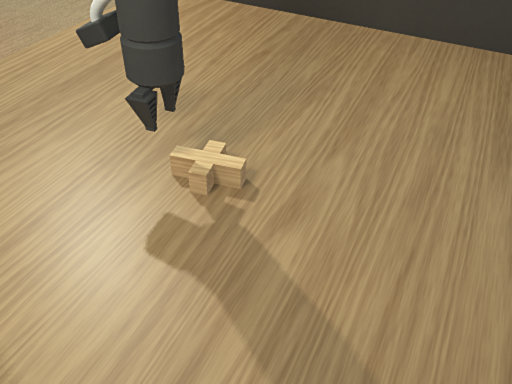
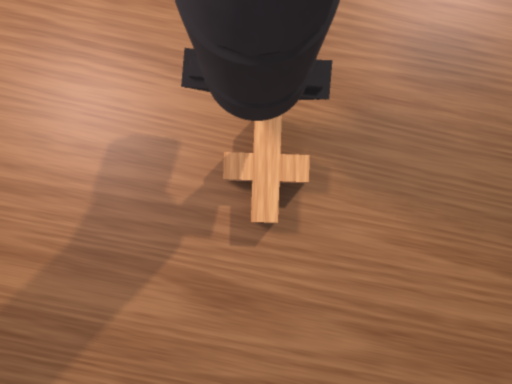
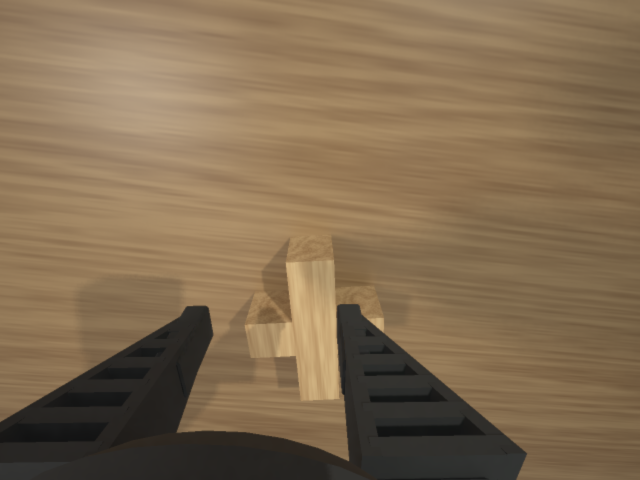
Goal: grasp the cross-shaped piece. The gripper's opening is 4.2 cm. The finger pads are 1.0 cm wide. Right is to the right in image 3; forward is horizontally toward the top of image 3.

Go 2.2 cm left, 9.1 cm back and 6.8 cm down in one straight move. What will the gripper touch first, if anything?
The cross-shaped piece
